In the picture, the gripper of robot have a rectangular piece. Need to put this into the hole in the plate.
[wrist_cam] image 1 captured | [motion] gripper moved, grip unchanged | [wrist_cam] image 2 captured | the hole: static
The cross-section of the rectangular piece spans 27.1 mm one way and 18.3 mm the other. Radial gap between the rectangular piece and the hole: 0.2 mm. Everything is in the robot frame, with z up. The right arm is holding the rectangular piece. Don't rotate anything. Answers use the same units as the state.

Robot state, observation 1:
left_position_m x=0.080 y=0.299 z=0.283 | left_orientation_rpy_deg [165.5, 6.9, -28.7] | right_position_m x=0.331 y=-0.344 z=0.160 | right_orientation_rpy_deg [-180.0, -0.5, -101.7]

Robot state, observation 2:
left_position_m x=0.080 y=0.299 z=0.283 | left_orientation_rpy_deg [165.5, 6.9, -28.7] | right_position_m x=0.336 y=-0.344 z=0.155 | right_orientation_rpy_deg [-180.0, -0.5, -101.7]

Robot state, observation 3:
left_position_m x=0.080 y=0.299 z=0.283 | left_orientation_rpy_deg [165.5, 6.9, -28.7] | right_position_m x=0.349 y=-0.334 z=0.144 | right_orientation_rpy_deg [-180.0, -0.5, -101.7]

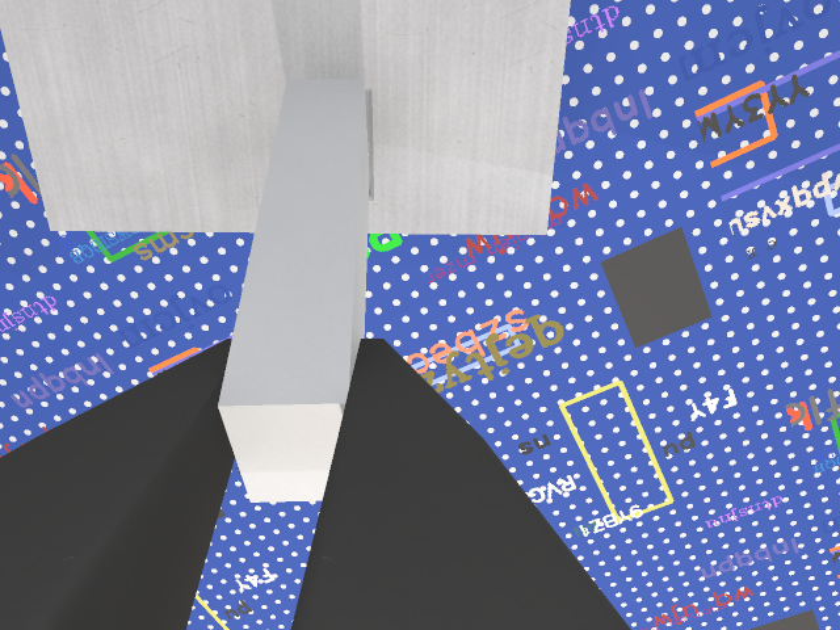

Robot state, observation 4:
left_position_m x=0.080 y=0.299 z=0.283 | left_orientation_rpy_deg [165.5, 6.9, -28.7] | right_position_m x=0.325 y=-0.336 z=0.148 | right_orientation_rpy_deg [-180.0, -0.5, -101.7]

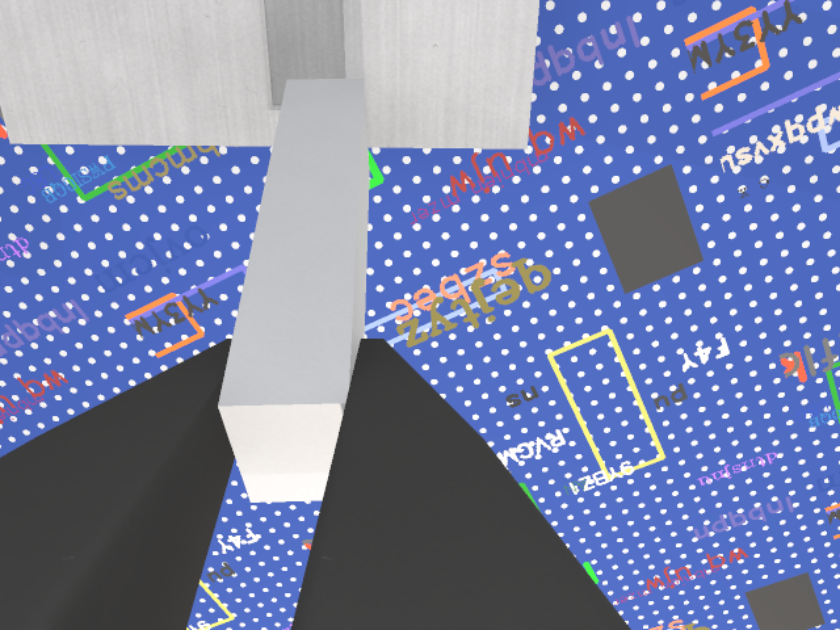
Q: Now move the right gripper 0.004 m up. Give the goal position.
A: x=0.325 y=-0.336 z=0.152
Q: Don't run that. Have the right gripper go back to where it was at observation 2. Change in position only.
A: x=0.011 y=-0.008 z=0.007
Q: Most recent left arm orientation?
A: [165.5, 6.9, -28.7]
